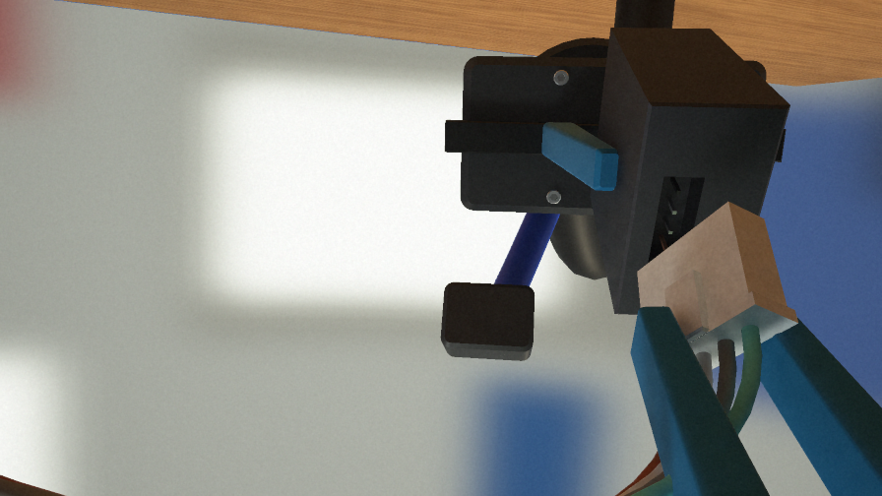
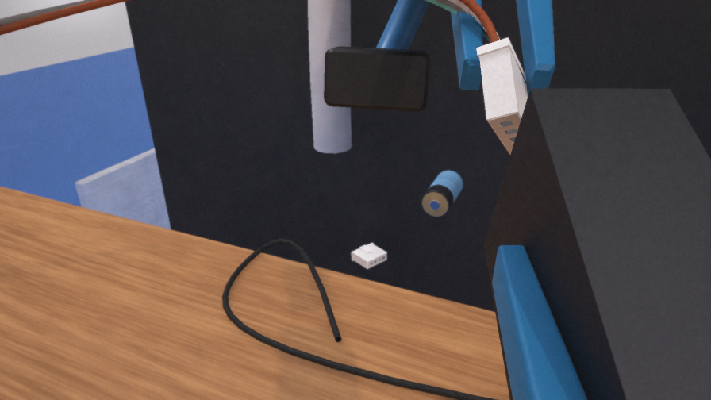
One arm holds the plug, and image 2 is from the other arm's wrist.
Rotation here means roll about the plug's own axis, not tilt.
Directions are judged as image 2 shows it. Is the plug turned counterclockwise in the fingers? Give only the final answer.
Yes
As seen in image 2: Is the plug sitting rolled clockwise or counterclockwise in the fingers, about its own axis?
Counterclockwise
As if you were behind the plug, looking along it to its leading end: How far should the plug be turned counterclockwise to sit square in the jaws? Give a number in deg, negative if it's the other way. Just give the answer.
26.2
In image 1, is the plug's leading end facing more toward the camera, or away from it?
Away
